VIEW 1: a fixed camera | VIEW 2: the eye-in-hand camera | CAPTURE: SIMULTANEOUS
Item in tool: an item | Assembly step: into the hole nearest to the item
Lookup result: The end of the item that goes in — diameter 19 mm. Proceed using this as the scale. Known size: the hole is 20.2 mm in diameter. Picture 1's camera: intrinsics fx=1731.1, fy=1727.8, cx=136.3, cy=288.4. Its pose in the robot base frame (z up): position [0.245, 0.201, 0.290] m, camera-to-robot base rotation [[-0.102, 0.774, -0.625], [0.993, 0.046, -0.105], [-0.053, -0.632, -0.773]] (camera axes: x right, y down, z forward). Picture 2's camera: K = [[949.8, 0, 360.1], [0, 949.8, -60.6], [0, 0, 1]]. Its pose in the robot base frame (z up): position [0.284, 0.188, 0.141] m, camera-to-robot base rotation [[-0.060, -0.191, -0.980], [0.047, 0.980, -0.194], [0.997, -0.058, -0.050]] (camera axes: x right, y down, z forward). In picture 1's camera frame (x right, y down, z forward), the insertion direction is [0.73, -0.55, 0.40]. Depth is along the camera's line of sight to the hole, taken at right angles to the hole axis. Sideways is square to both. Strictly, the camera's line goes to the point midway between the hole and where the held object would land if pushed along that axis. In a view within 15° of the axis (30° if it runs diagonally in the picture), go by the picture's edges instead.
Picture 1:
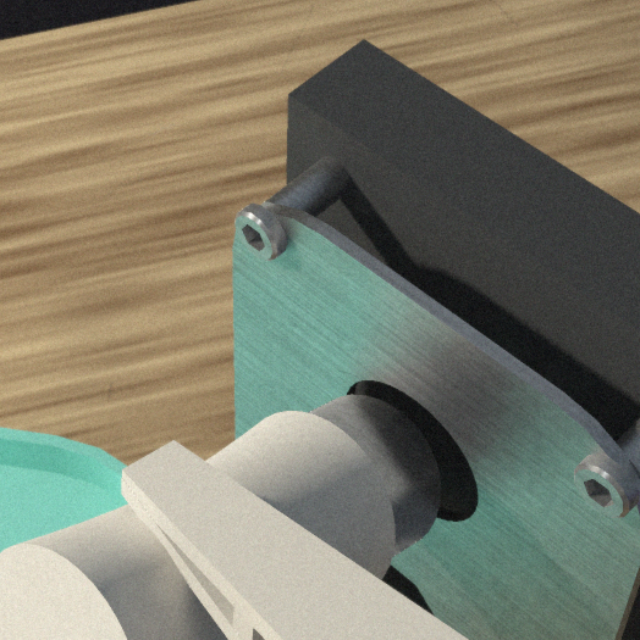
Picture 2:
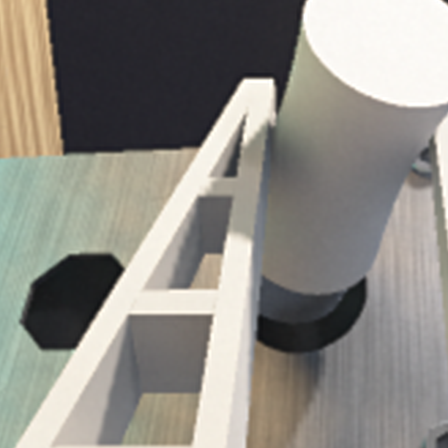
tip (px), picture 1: [377, 469]
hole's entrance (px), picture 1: [409, 451]
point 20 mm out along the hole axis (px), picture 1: [289, 557]
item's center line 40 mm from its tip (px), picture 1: [136, 606]
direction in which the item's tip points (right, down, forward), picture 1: [0.70, -0.28, 0.66]
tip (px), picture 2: [287, 267]
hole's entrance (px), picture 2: [302, 290]
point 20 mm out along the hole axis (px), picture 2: [285, 210]
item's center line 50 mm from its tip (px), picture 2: [390, 40]
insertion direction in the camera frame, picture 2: [0.08, 0.79, 0.61]
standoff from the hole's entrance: 3.4 mm
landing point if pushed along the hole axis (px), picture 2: [289, 280]
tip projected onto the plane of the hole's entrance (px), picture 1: [396, 451]

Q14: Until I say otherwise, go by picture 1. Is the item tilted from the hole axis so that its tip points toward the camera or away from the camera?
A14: away

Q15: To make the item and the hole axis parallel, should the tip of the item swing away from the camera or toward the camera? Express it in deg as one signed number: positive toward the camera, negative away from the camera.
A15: 20

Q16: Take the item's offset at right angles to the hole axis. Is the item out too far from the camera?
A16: Yes
